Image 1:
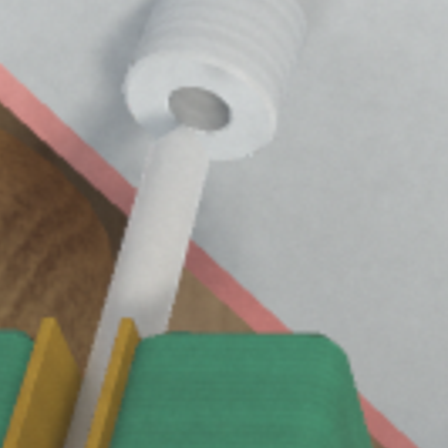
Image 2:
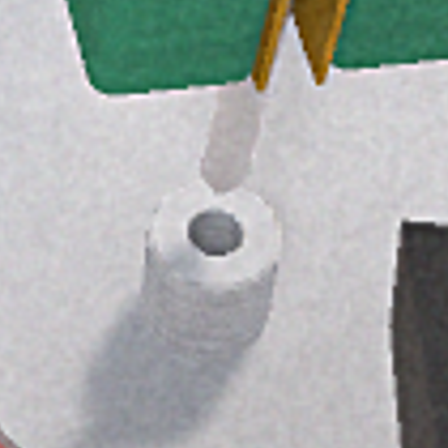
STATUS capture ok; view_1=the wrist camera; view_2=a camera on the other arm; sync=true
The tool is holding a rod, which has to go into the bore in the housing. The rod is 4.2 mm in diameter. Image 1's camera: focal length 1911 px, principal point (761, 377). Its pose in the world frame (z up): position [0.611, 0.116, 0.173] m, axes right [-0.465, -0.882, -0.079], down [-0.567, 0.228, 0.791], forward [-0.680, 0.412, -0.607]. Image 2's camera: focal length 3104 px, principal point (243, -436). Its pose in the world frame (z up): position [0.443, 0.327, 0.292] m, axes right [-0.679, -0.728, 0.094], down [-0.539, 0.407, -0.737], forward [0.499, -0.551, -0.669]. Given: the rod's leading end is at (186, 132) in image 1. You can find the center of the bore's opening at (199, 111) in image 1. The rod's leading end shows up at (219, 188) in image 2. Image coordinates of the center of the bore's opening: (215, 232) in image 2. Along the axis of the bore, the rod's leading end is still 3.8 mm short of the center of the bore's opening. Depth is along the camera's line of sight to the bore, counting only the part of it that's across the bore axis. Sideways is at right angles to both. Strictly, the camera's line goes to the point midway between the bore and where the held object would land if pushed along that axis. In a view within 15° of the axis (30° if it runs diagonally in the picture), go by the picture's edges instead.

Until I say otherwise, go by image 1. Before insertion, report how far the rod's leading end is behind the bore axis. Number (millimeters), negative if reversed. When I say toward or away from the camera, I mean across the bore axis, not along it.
-1.6
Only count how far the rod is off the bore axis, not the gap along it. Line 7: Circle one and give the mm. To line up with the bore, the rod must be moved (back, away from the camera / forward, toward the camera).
Back, away from the camera, 1.6 mm
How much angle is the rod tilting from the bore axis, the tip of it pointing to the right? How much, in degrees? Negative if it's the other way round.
-4
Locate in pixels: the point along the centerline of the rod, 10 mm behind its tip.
(158, 234)
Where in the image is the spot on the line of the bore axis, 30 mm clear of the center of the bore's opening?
(80, 435)
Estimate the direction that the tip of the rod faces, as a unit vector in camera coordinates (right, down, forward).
[0.01, -0.79, 0.61]
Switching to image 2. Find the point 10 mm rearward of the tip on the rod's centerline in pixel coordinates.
(238, 114)
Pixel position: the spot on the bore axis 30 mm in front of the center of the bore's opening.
(249, 4)
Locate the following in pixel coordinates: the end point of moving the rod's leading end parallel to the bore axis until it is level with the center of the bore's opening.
(215, 215)
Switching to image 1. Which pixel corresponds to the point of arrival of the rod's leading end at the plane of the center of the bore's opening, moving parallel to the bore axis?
(199, 95)
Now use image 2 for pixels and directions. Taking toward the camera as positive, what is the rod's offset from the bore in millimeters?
-1.7 mm
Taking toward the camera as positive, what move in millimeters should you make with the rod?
1.7 mm
